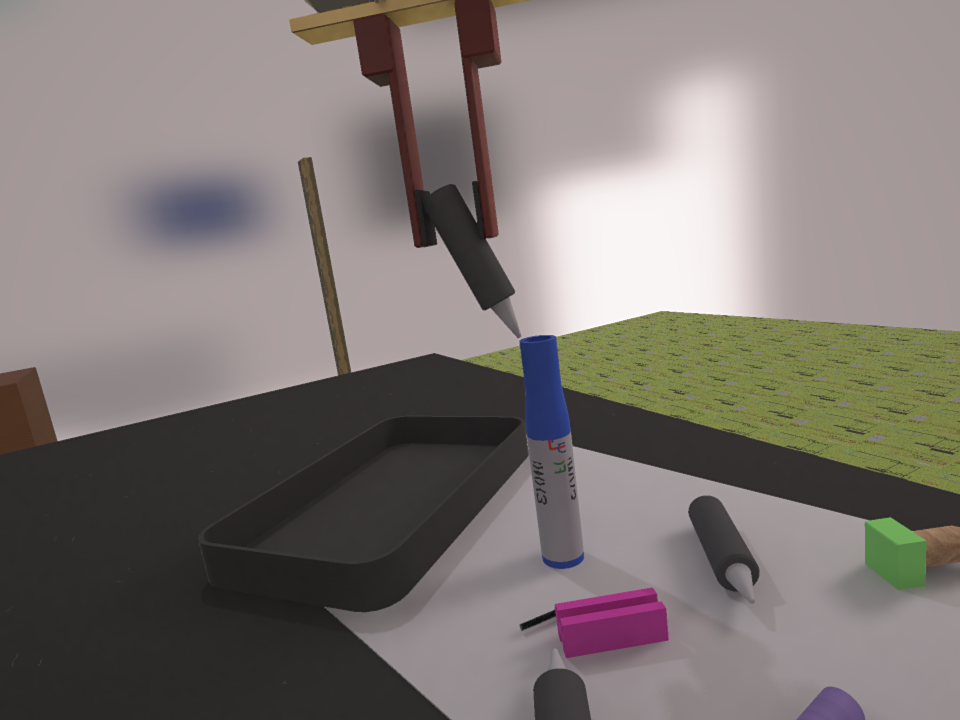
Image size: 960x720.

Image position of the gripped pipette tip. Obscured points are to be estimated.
(519, 337)
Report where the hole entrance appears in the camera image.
(537, 338)
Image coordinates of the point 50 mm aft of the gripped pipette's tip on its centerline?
(468, 247)
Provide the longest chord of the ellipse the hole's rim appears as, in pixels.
27 px
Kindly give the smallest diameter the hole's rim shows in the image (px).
5 px
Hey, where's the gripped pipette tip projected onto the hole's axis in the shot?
(537, 337)
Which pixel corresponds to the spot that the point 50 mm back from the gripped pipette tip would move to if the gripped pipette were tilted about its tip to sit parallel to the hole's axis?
(506, 233)
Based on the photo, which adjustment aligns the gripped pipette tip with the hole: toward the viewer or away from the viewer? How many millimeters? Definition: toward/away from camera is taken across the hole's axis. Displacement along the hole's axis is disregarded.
Unclear from this view: probably between 15 mm toward and 4 mm toward. I'd look again from closer, or from another side.
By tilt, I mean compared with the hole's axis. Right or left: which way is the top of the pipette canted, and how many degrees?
Left, 23 degrees
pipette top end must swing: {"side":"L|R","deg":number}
{"side":"R","deg":23}
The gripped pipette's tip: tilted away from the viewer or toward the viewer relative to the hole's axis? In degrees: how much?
Toward, 6°
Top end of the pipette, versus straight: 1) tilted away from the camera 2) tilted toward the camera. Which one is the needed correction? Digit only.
2
